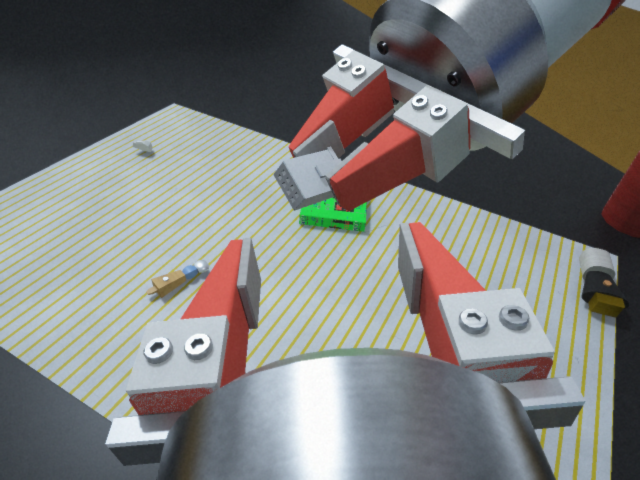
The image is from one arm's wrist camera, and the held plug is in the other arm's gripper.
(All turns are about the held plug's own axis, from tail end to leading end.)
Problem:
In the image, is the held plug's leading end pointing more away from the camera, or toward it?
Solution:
Toward

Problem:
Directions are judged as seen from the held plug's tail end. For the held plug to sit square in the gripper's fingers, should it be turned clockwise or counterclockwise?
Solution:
Clockwise
